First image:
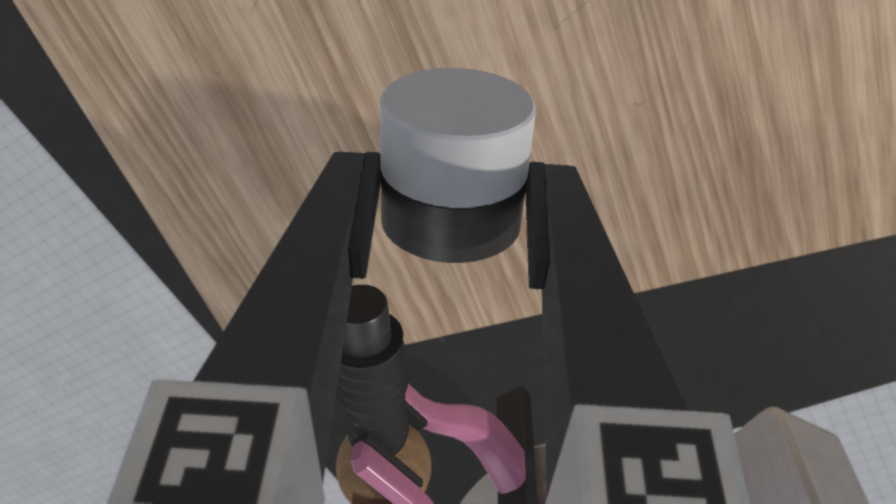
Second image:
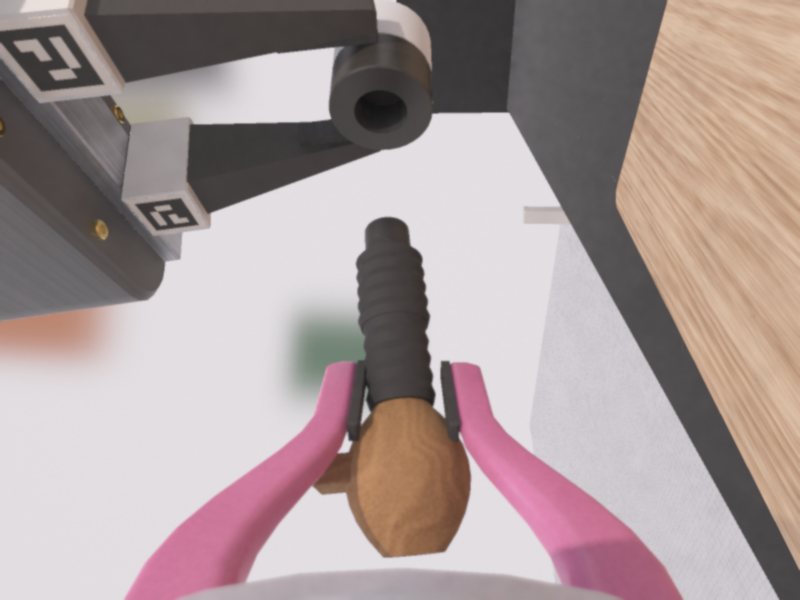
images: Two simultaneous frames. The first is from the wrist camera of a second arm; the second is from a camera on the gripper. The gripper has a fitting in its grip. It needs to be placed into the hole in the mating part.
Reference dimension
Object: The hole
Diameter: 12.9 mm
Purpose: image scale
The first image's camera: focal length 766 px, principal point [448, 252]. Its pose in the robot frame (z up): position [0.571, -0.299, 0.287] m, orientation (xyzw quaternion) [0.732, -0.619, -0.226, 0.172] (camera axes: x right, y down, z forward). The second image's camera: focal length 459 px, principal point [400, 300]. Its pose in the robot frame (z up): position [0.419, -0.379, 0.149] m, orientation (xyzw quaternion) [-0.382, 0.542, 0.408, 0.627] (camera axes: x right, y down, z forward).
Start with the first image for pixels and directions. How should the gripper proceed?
Swing the fitting's rear end 4° left and 5° toward the camera, pivoting on its leading end. Shift the fitting 17 mm right and 3 mm toward the camera. Then guide it straight in.
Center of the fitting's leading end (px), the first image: [359, 303]
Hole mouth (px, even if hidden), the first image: [451, 221]
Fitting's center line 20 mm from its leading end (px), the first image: [368, 367]
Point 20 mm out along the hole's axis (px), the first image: [446, 304]
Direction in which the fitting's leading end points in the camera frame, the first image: [-0.03, -0.74, -0.67]
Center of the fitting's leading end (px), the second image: [386, 230]
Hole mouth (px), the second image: [380, 112]
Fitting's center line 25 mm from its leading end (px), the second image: [394, 317]
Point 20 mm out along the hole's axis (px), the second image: [378, 177]
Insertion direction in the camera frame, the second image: [0.00, -0.89, 0.45]
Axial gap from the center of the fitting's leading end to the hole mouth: 22 mm
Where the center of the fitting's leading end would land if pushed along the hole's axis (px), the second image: [388, 164]
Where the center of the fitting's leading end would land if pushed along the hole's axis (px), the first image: [356, 211]
